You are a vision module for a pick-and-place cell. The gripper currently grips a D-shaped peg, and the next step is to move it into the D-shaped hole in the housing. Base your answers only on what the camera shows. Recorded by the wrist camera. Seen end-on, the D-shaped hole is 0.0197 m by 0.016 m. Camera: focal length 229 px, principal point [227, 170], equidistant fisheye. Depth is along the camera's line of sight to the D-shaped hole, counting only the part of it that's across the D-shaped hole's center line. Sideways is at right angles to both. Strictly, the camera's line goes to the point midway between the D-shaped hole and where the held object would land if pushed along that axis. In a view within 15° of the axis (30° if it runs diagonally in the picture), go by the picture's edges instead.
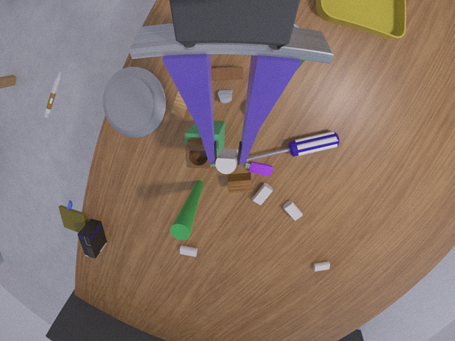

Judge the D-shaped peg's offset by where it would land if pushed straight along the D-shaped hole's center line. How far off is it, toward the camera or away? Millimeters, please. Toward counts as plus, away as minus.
+19.6 mm
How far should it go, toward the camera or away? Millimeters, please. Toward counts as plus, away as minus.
-19.6 mm
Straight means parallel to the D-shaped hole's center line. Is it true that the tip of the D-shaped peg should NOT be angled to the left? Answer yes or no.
no
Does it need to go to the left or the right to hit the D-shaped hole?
left
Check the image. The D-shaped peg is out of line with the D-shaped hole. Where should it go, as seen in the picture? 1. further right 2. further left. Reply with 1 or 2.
2
